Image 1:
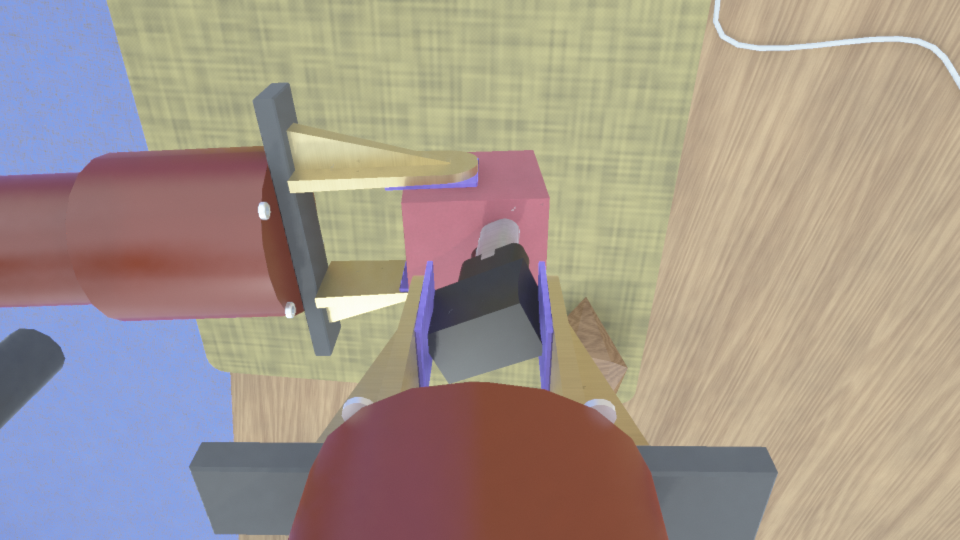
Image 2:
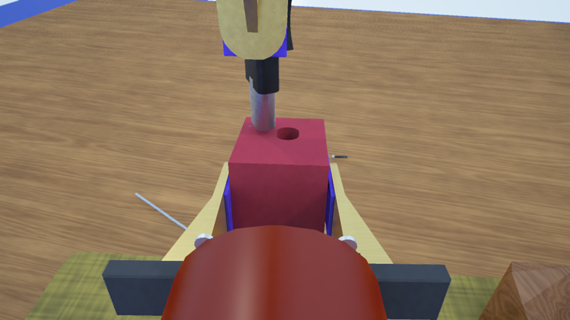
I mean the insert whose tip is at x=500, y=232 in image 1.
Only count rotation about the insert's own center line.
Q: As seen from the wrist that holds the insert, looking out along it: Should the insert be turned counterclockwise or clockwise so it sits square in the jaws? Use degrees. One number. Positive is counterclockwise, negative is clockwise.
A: -25.4

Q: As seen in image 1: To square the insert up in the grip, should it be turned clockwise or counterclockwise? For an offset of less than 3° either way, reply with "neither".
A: Clockwise

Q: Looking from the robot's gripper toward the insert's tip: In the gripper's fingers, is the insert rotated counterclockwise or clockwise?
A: Counterclockwise

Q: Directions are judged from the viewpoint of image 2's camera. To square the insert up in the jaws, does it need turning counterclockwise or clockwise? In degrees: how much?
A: Clockwise, 25.4°
